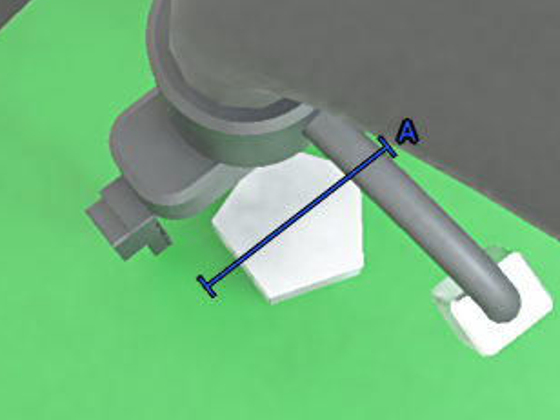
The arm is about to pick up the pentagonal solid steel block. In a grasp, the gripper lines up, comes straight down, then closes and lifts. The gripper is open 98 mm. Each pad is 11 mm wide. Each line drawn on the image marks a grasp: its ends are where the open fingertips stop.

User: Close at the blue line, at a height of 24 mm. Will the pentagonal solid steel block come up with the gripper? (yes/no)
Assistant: yes
